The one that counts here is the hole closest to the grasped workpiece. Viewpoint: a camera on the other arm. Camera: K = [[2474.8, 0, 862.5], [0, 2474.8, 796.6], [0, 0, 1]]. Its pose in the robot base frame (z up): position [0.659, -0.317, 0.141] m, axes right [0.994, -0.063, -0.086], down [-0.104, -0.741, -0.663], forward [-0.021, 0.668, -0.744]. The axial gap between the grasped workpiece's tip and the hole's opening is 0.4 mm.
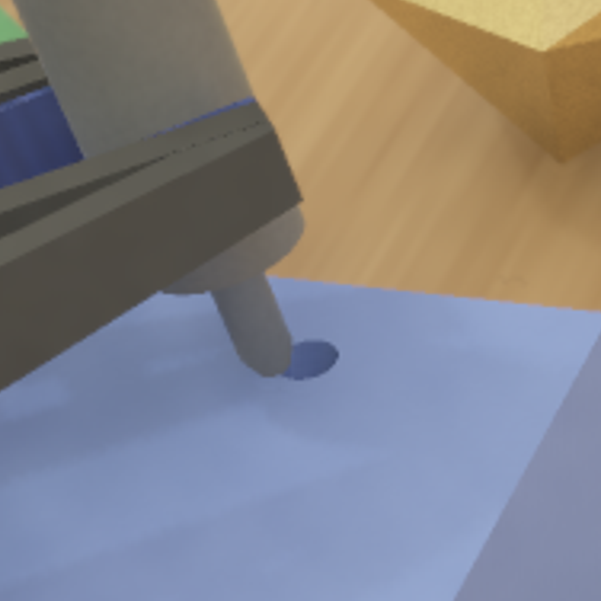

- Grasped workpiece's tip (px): (274, 367)
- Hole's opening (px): (307, 359)
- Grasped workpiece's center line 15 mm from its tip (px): (201, 197)
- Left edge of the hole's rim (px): (276, 368)
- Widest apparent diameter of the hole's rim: 64 px
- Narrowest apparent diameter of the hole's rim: 37 px
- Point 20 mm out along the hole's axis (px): (236, 136)
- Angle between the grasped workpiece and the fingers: 90.0 degrees
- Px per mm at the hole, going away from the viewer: 7.8
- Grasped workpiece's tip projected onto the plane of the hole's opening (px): (275, 371)
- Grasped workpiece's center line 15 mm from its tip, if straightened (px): (219, 203)
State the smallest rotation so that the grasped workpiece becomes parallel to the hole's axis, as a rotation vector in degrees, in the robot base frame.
[4, 6, 0]
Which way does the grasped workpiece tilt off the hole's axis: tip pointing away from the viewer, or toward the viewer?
Toward
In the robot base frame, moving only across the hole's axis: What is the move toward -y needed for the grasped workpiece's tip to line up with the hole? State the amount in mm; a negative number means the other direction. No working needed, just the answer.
-1.1
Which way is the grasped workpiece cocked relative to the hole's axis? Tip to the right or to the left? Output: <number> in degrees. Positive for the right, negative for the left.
4.4
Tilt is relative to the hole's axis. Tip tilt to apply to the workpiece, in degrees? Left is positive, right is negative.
+4.4°
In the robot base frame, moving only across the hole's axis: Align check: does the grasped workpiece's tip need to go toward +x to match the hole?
Yes
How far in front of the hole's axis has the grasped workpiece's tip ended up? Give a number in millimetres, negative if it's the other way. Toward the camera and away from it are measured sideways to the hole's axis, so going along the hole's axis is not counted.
0.4
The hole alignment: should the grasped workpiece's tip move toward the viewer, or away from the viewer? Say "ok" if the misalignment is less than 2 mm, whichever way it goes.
ok
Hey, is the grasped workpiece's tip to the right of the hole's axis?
No
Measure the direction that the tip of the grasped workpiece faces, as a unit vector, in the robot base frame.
[0.10, -0.07, -0.99]
